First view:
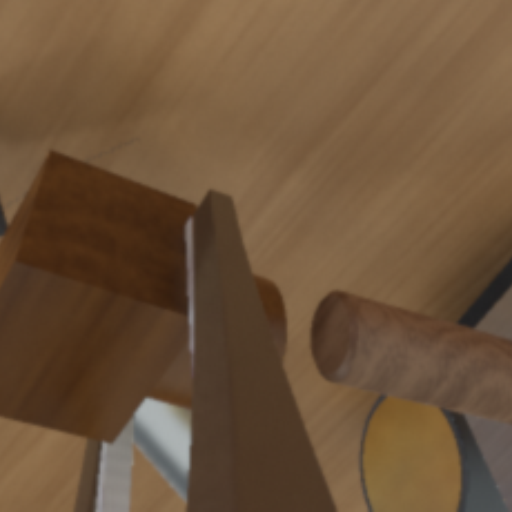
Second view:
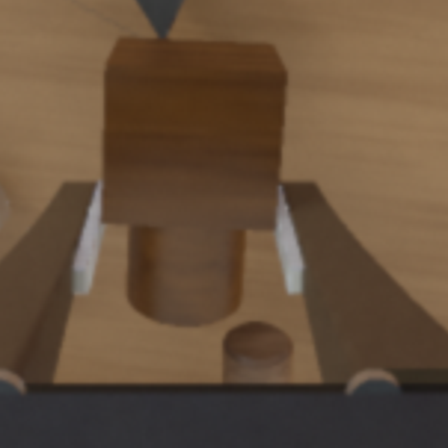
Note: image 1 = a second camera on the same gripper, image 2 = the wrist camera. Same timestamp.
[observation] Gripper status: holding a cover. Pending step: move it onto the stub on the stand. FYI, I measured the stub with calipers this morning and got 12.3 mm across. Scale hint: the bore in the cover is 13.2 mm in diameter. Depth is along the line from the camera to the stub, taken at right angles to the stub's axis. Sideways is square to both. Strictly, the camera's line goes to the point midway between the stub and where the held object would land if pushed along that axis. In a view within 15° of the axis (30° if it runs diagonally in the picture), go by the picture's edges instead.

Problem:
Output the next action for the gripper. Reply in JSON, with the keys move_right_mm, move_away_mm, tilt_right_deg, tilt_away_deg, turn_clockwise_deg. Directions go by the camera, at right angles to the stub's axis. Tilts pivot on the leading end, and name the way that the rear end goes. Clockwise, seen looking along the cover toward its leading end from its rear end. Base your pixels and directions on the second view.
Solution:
{"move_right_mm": 12.9, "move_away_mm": -4.5, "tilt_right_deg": -3, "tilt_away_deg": -2, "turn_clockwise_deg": 0}
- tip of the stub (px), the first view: (329, 333)
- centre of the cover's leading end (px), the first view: (253, 346)
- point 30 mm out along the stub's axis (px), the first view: (150, 286)
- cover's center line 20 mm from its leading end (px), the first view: (145, 312)
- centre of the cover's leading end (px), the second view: (184, 293)
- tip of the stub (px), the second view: (257, 339)
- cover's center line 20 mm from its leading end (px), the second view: (189, 189)
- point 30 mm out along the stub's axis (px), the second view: (261, 179)
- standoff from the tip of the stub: 5.7 mm
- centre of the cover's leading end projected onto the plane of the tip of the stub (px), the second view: (184, 322)
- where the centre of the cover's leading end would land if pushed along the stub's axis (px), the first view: (282, 353)
